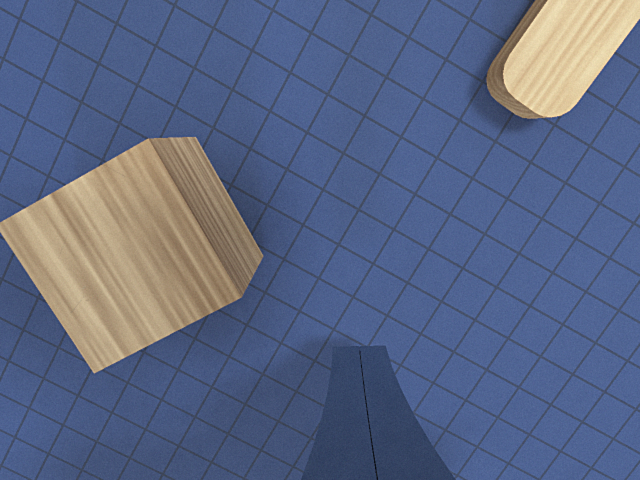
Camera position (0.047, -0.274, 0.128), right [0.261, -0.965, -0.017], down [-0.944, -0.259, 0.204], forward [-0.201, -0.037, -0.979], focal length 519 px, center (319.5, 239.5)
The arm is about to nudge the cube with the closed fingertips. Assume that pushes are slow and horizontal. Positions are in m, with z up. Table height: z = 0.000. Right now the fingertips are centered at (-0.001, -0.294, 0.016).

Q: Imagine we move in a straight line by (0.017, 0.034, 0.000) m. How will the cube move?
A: It slides, and turns counterclockwise by about 20° (seen from above).
